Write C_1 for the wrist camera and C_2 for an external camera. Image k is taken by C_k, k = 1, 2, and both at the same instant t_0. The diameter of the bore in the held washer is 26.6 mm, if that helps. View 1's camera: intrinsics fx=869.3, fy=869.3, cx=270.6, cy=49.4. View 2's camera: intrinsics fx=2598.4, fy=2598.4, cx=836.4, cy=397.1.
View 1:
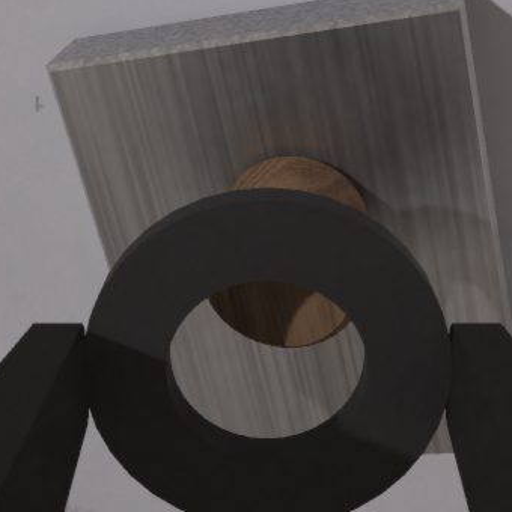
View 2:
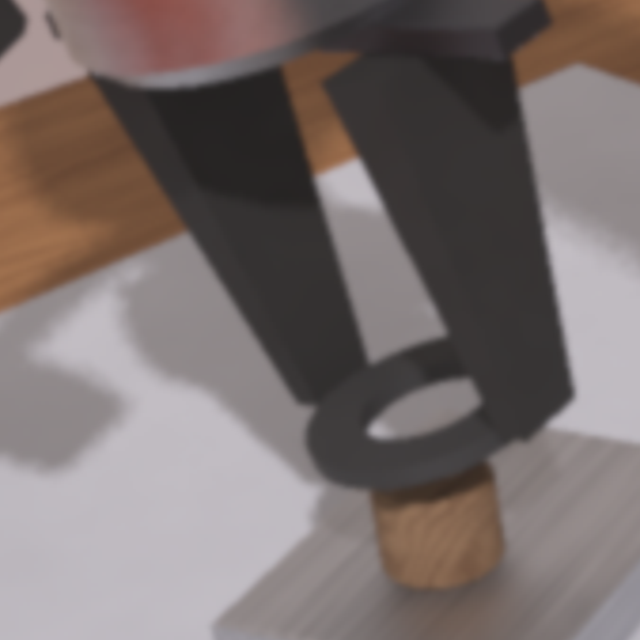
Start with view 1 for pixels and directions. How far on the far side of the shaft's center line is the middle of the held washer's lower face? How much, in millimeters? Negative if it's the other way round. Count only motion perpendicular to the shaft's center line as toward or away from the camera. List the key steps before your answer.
View 1: leading end at [267, 353], shaft at [279, 286]
View 2: leading end at [434, 417], shaft at [430, 474]
Let g be the gap along the axis, d the offset away from view 1's camera, and s the offset to the right in view 1
s ≈ 0.6 mm
In view 1 it looks 9.0 mm out along the axis: 0.59 g + 0.81 d = 9.0
In view 2 it looks 10.6 mm out along the axis: 0.86 g + 0.26 d + 0.44 s = 10.6
Solving: g = 11.1 mm, d = 3.0 mm
Answer: 3.0

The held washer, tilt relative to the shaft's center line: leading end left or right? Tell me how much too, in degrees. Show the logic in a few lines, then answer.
Leading end at [267, 353]
10 mm back along its center line: [266, 399]
If it were straight, that would be at [254, 406]
The difference has a component of 10.3 px right
At about 7.98 px/mm, that's 10.3 / 7.98 = 1.3 mm
Its tail end leans asin(1.3 / 10) = 7° that way, so its leading end points left
Answer: Left, 7°

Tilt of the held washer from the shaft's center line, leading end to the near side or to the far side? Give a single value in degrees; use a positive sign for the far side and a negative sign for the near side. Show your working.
Leading end at [267, 353]
10 mm back along its center line: [266, 399]
If it were straight, that would be at [254, 406]
The difference has a component of 9.2 px to the near side
At about 6.24 px/mm, that's 9.2 / 6.24 = 1.5 mm
Its tail end leans asin(1.5 / 10) = 9° that way, so its leading end points to the far side
Answer: 9
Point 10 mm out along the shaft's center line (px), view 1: [268, 329]
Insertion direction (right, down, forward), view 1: [0.16, -0.34, 0.93]
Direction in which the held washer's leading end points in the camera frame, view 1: [0.00, -0.23, 0.97]
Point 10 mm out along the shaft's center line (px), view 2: [423, 429]
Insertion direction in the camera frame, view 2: [0.06, 0.86, 0.50]
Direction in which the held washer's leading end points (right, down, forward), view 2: [0.25, 0.83, 0.49]
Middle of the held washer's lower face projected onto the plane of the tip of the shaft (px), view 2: [442, 466]
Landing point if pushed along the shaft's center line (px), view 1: [279, 304]
